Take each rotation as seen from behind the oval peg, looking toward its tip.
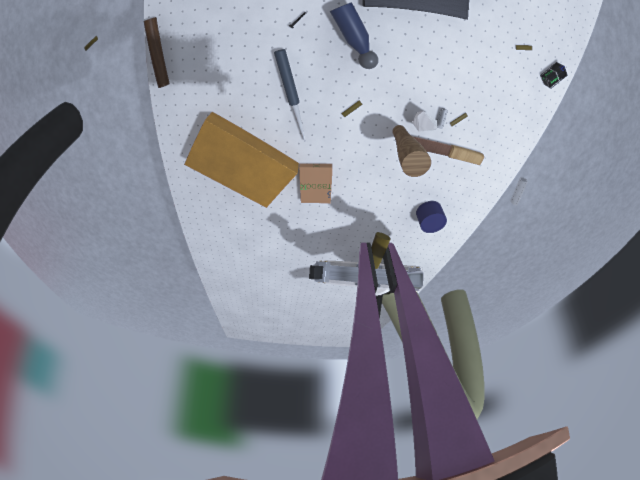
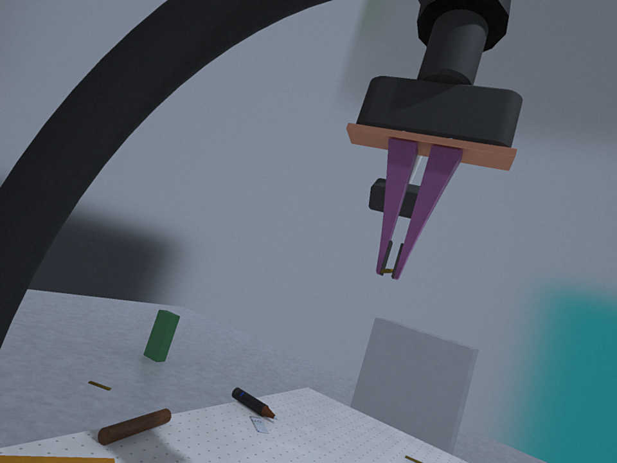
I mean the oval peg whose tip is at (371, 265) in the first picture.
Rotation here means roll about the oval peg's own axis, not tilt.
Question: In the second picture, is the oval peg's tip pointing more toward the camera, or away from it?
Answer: Toward
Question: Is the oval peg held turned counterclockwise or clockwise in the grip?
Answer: Clockwise
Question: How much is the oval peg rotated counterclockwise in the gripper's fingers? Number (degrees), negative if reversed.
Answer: -27
